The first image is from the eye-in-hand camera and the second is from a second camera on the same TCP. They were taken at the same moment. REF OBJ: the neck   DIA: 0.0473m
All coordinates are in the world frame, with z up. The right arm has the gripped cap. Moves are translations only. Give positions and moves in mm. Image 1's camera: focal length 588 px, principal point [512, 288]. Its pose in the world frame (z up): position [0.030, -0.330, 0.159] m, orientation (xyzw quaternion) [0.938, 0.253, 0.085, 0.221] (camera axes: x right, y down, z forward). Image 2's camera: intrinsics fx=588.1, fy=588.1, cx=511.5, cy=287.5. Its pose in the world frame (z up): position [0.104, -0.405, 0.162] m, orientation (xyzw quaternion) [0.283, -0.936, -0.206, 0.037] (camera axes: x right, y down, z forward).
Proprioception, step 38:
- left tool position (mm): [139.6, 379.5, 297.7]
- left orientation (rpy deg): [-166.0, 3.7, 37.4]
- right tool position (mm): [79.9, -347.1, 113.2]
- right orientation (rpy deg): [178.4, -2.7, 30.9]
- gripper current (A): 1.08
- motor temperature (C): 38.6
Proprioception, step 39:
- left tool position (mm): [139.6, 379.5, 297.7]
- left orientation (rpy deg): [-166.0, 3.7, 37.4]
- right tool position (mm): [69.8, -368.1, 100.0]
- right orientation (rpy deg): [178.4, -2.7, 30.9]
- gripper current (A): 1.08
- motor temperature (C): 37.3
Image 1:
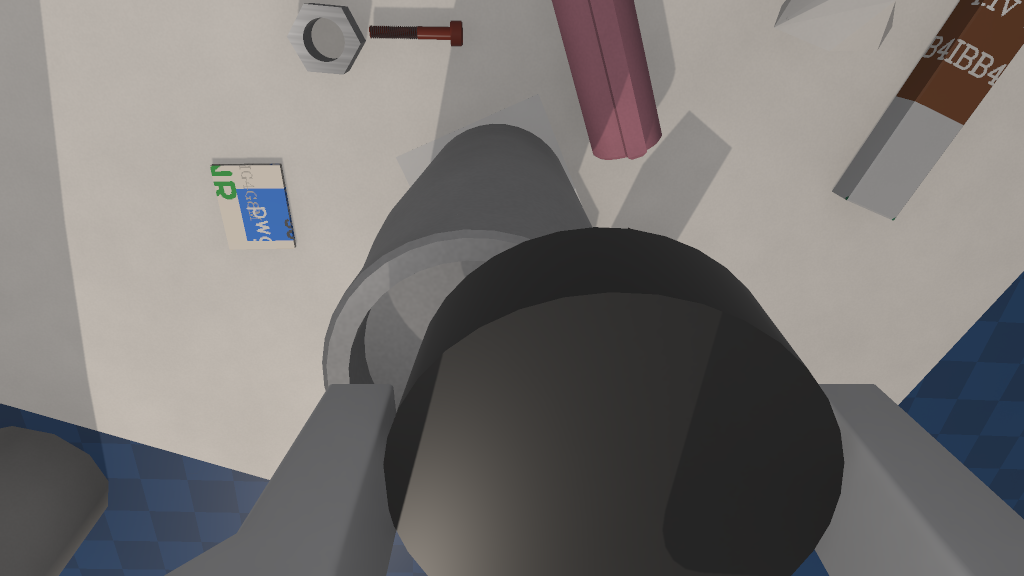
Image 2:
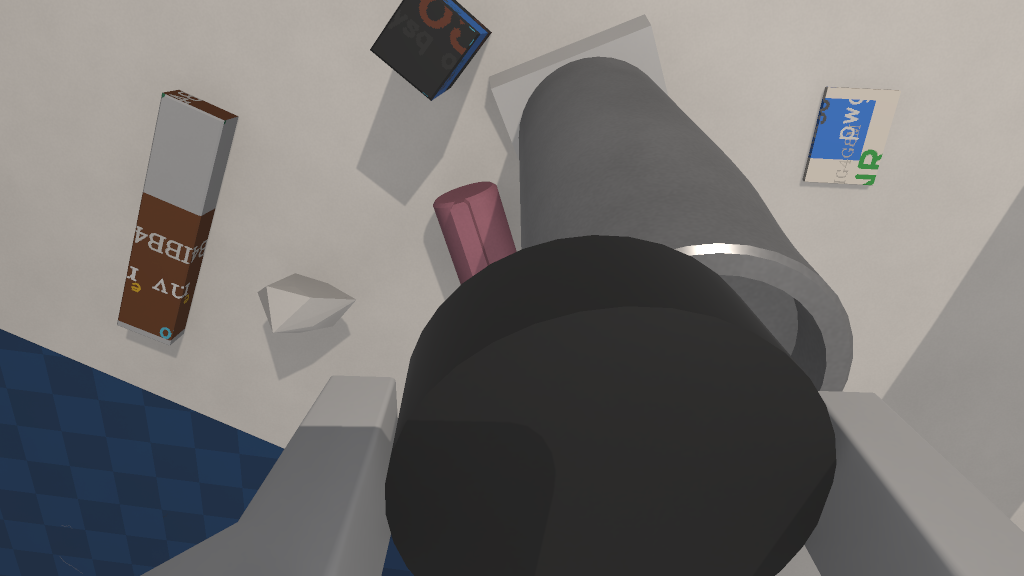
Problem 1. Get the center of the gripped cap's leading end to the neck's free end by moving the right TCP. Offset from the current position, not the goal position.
[-14.3, -9.2, -5.2]
